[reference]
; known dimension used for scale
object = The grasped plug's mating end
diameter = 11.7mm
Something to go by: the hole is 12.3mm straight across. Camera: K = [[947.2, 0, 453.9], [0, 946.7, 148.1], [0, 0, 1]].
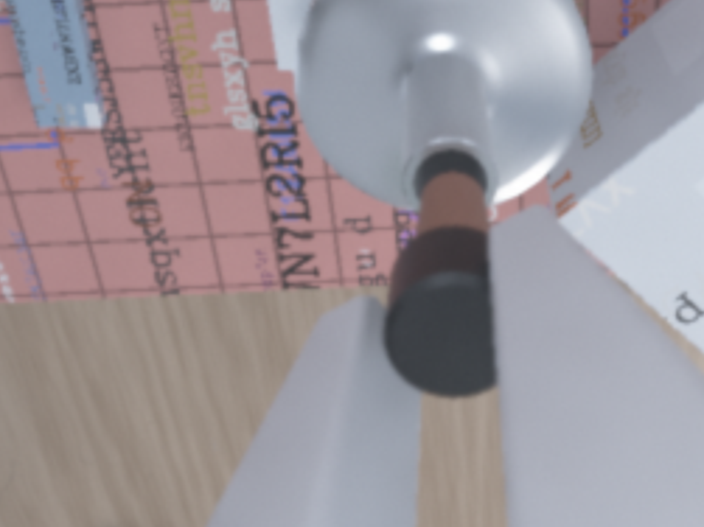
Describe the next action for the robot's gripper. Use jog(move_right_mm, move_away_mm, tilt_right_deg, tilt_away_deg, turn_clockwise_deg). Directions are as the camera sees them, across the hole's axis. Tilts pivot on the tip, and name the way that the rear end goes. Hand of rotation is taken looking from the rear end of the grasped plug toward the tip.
jog(-0.2, 1.5, 1, 6, 0)
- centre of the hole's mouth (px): [450, 183]
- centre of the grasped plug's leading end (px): [453, 202]
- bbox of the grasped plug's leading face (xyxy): [421, 172, 485, 232]
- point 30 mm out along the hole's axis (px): [457, 284]
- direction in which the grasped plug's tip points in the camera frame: [-0.01, -0.33, 0.95]
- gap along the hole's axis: 9.5 mm
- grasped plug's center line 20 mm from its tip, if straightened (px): [457, 273]
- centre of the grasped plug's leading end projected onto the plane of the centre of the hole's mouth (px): [451, 175]
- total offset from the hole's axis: 1.5 mm
